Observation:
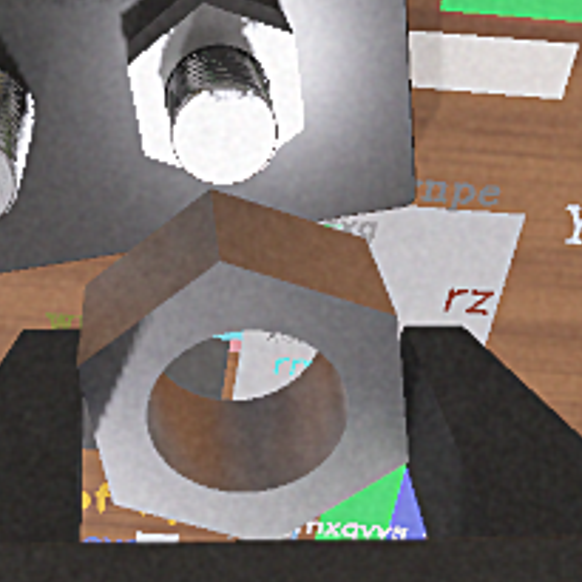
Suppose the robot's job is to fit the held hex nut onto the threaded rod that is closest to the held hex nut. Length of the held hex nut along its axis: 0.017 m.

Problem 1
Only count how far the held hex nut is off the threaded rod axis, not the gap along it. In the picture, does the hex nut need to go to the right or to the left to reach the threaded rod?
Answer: It needs to go to the right.

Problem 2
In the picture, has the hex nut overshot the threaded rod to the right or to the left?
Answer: It has overshot to the left.

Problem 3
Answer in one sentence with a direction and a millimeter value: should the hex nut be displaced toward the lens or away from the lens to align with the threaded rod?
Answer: It should be displaced 4 mm away from the lens.

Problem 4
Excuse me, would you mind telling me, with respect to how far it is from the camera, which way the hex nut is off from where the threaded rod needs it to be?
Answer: Too near the camera
